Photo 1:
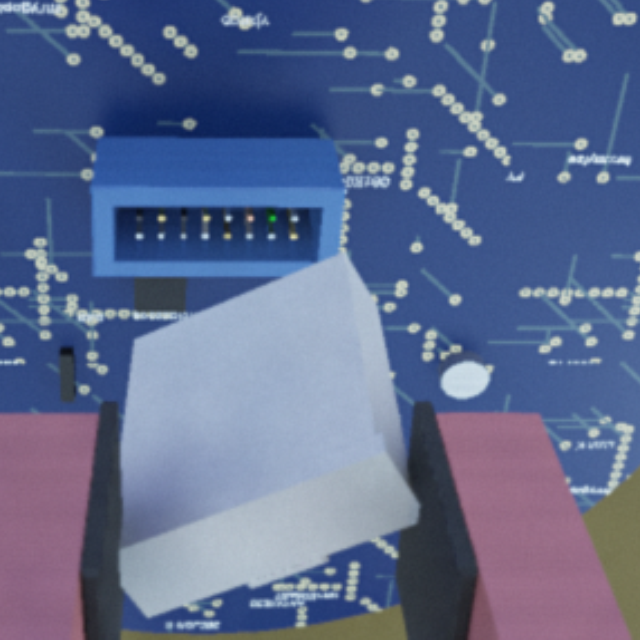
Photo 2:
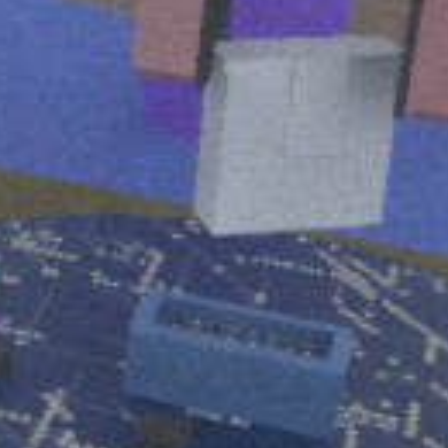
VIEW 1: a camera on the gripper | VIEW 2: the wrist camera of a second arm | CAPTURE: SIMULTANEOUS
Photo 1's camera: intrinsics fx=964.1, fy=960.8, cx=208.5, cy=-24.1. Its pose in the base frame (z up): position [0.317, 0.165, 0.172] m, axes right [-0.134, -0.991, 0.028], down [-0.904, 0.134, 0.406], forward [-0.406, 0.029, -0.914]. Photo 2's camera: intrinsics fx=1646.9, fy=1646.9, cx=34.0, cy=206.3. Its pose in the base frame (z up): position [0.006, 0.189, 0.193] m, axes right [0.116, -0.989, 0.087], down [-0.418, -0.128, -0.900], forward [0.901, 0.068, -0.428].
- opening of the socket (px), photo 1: (217, 234)
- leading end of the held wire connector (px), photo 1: (254, 321)
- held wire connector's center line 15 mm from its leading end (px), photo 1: (257, 426)
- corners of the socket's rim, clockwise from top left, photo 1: (112, 205), (323, 207), (318, 262), (113, 261)
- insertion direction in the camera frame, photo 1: [-0.03, -0.41, 0.91]
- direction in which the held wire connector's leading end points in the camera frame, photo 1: [0.02, -0.38, 0.93]
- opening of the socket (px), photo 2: (244, 327)
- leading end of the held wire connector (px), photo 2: (286, 219)
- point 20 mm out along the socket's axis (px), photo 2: (262, 212)
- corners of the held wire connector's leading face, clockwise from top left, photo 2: (193, 213), (356, 203), (379, 225), (212, 236)
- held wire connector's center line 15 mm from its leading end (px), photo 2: (297, 127)
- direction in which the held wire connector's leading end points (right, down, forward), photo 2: [-0.05, 0.92, 0.39]
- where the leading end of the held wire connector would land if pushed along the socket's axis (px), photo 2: (268, 324)
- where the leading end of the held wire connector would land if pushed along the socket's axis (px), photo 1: (244, 219)
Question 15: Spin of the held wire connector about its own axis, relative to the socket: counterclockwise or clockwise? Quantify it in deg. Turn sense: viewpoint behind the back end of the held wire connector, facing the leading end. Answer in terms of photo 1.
30 degrees counterclockwise
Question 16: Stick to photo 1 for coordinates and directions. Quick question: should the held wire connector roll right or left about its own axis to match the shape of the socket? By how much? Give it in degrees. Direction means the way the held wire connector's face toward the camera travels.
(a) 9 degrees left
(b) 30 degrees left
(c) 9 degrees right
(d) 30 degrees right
d
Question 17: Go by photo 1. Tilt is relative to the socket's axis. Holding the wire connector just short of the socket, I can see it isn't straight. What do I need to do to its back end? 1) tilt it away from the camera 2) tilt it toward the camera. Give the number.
1
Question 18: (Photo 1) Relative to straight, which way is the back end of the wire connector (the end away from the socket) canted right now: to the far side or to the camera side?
Camera side
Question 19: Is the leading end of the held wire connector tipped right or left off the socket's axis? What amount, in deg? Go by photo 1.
3 degrees right
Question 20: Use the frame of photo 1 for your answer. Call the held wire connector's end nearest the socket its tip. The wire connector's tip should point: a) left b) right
a
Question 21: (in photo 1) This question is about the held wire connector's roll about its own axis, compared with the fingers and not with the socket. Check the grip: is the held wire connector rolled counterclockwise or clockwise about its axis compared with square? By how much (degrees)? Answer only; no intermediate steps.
29 degrees counterclockwise
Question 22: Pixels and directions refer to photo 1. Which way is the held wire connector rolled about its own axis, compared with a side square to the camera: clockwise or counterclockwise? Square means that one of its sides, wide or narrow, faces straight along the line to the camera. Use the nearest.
counterclockwise
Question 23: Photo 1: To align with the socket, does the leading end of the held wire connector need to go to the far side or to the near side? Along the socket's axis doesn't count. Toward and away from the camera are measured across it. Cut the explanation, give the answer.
far side
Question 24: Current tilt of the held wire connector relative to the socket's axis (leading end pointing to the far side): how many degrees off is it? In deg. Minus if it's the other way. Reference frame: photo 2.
-2
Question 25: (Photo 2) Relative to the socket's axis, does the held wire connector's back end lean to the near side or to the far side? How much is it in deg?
2 degrees to the far side
